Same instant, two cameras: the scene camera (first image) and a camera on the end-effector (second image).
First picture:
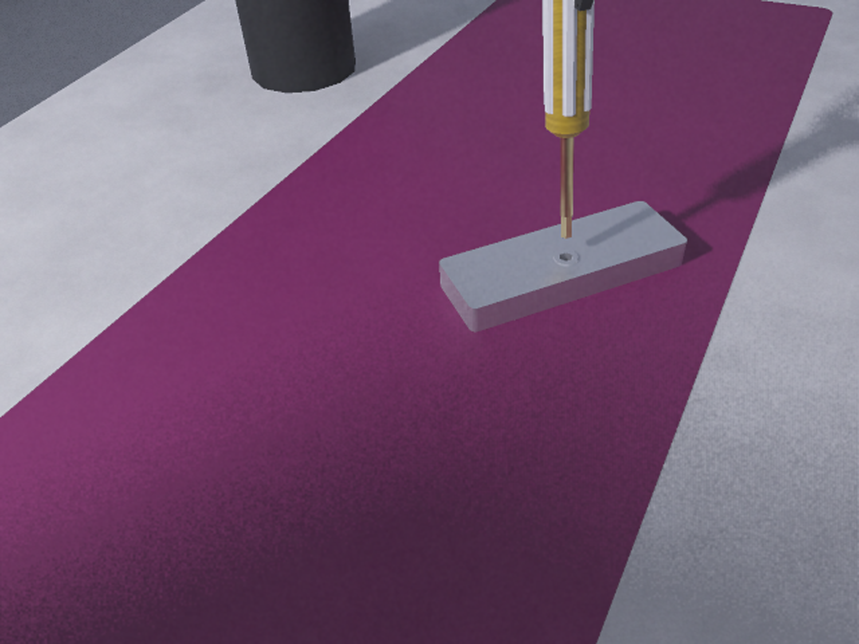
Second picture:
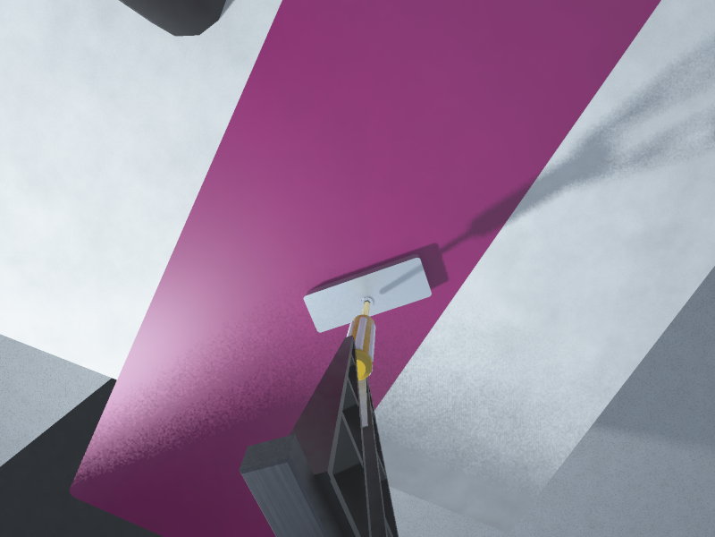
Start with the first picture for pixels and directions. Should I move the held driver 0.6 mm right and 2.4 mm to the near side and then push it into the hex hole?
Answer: Not yet. Tilt the held driver's tail end 4° right and 4° to the near side, pivoting on its tip. Turn it 3° counterclockwise, as seen from its tail end. Then make that move, and slide it straight in.
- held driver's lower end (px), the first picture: (566, 235)
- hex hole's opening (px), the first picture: (566, 256)
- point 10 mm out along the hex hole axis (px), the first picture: (567, 236)
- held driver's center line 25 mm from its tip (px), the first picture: (566, 180)
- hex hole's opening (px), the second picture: (367, 303)
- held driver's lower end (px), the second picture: (366, 304)
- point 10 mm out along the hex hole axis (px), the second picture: (367, 307)
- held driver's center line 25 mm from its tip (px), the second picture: (365, 314)
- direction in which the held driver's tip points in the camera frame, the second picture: [0.08, -0.19, 0.98]
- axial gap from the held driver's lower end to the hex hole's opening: 8.7 mm
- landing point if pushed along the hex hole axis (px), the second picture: (367, 300)
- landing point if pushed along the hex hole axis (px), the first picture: (564, 253)
